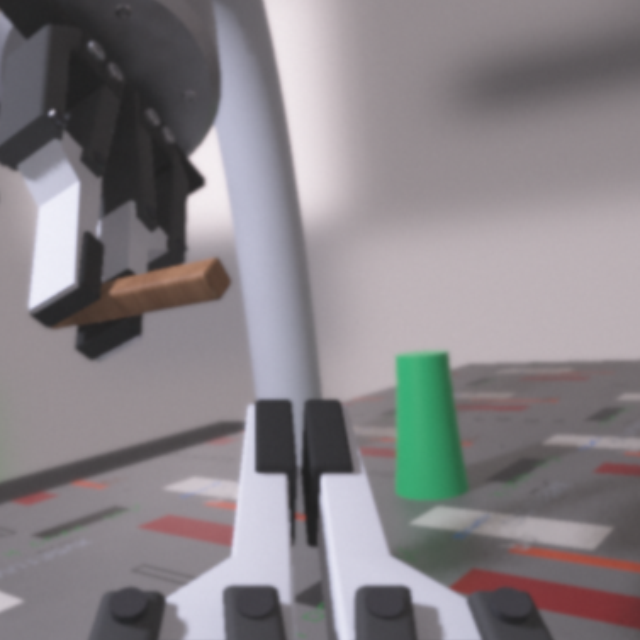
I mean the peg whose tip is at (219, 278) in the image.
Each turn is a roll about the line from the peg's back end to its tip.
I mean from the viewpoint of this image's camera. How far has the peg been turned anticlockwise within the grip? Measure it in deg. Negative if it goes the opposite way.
-18
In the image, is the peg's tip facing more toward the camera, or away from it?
toward
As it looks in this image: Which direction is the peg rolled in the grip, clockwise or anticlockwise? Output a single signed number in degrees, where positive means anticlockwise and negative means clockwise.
-18
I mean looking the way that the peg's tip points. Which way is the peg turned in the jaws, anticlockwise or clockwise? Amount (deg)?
anticlockwise, 18°
